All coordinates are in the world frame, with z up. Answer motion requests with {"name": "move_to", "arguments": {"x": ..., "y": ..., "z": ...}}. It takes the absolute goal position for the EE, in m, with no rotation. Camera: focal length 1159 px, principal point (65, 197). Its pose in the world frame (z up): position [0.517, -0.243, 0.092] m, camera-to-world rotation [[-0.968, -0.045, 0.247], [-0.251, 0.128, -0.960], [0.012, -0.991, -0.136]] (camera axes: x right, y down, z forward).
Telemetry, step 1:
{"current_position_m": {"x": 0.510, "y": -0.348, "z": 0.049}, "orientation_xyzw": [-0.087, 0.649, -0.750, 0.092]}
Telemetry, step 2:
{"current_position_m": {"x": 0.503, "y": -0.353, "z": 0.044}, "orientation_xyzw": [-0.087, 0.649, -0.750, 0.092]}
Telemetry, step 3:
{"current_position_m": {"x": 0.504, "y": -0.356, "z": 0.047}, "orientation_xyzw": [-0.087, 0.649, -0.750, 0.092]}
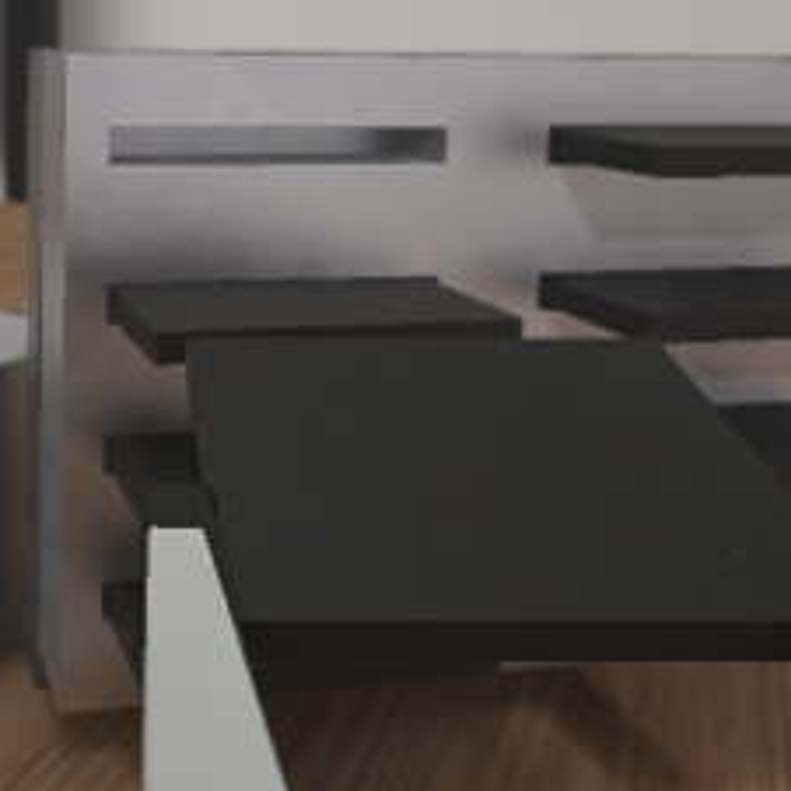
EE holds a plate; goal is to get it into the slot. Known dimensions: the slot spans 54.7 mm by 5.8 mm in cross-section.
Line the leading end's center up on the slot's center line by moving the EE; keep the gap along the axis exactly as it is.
{"name": "move_to", "arguments": {"x": 0.502, "y": -0.357, "z": 0.066}}

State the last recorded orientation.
[-0.087, 0.649, -0.750, 0.092]

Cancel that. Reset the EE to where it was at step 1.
{"name": "move_to", "arguments": {"x": 0.510, "y": -0.348, "z": 0.049}}
